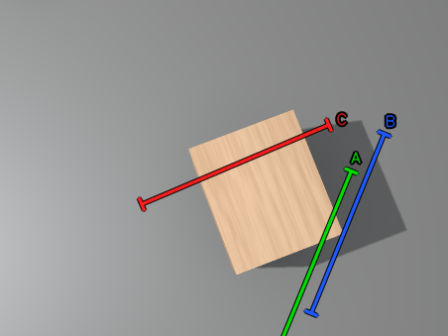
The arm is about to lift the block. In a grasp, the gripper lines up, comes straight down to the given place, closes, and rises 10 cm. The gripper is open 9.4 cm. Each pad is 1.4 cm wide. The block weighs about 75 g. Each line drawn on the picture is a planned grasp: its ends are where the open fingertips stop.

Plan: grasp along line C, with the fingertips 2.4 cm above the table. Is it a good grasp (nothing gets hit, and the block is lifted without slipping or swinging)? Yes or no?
Yes
